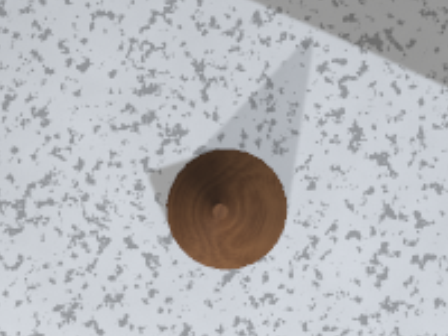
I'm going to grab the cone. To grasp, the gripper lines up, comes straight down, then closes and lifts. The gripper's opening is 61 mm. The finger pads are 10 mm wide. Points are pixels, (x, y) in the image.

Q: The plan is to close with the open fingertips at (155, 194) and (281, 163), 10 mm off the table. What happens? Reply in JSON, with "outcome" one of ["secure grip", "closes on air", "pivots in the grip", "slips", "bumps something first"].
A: {"outcome": "slips"}
